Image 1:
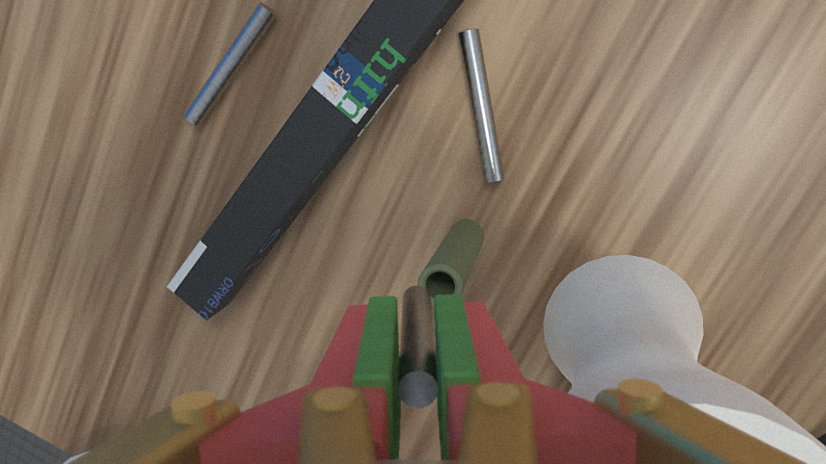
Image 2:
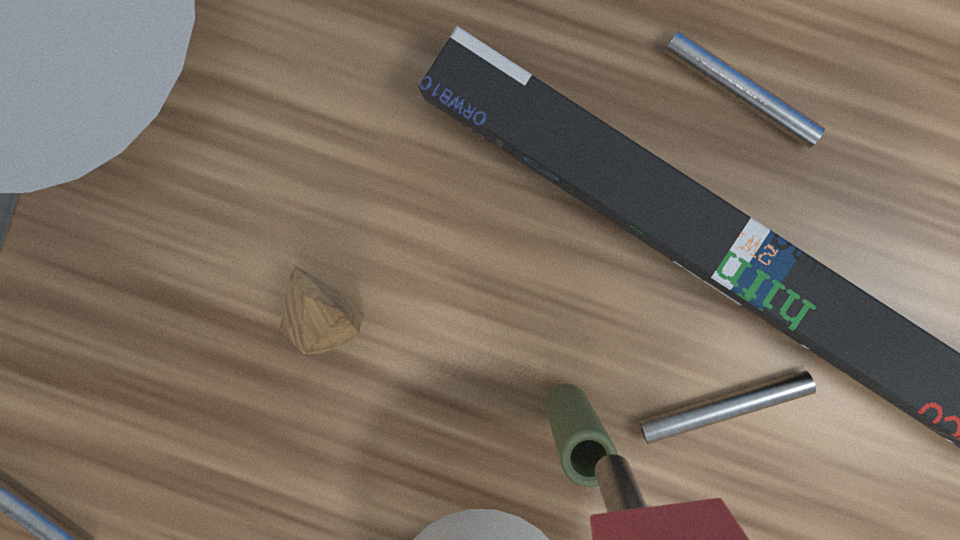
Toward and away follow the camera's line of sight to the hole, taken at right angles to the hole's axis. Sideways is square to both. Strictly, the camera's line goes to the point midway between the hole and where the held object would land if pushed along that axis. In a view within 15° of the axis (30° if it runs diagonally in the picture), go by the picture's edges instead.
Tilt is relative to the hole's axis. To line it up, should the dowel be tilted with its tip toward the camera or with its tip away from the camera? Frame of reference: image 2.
Tilt it 11° with its tip away from the camera.
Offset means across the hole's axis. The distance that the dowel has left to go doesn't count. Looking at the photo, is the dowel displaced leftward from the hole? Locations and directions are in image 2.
No
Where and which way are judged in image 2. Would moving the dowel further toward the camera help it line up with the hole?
No
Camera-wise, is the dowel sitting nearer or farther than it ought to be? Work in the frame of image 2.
nearer
